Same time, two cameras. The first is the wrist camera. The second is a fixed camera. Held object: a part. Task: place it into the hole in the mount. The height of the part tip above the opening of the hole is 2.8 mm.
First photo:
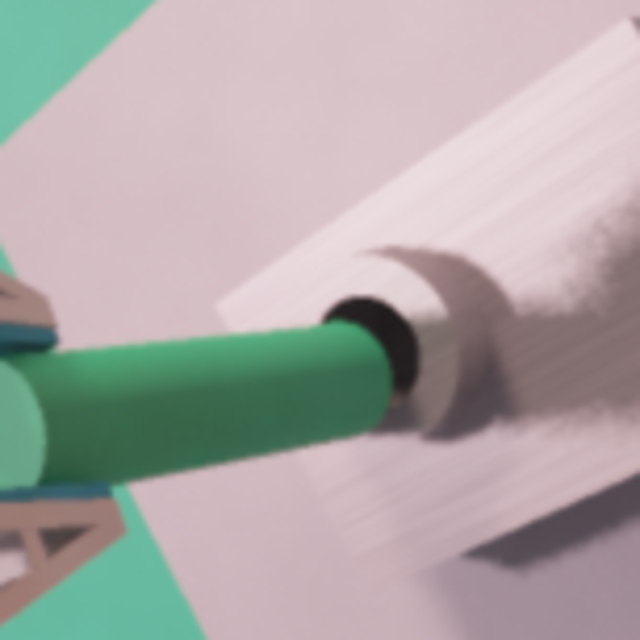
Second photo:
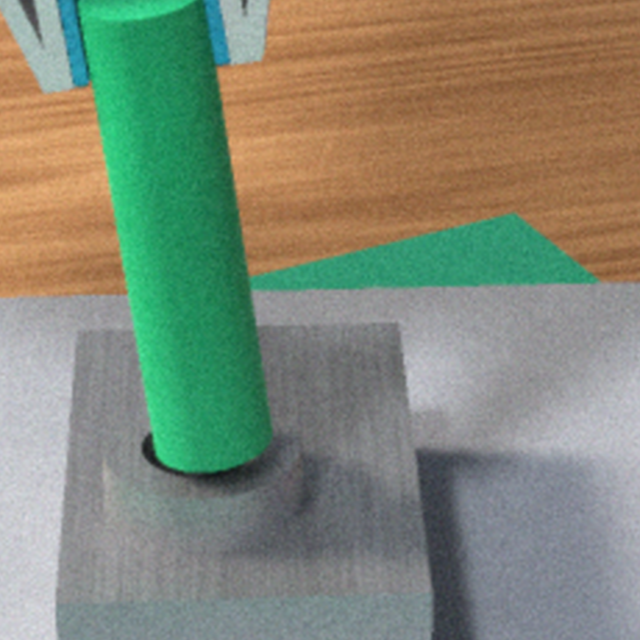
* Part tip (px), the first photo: (339, 381)
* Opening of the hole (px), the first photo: (365, 354)
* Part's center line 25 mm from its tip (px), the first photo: (217, 400)
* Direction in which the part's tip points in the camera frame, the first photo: [0.70, -0.10, 0.70]
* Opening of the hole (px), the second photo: (201, 445)
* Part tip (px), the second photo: (214, 440)
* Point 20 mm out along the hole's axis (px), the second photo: (198, 307)
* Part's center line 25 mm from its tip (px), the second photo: (185, 264)
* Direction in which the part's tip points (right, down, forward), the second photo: [0.12, 0.91, 0.39]
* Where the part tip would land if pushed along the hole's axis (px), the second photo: (214, 459)
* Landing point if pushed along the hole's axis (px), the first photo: (351, 377)
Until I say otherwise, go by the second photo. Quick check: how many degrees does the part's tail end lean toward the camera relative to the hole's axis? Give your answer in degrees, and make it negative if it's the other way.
-1
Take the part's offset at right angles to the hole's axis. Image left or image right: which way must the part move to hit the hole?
Image left
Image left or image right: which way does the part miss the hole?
Image right
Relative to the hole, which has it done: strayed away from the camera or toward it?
toward
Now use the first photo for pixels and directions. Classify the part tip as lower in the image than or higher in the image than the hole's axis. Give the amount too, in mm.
2.1 mm lower
